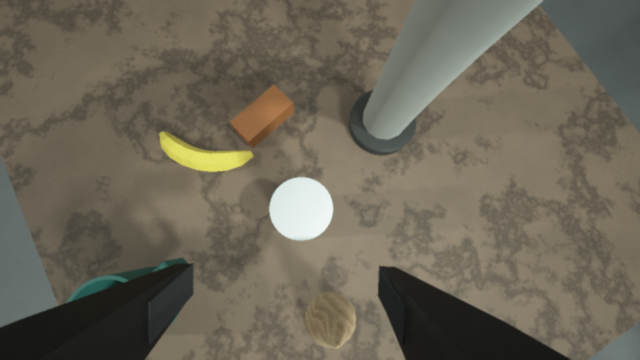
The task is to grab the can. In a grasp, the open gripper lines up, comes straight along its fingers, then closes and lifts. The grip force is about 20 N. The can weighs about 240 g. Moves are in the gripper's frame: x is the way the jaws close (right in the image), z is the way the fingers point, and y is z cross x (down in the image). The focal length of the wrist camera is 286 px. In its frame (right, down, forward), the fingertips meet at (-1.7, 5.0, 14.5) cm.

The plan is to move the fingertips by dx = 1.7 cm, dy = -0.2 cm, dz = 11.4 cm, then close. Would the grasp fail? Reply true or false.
false

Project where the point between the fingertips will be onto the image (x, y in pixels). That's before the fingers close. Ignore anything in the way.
(315, 224)
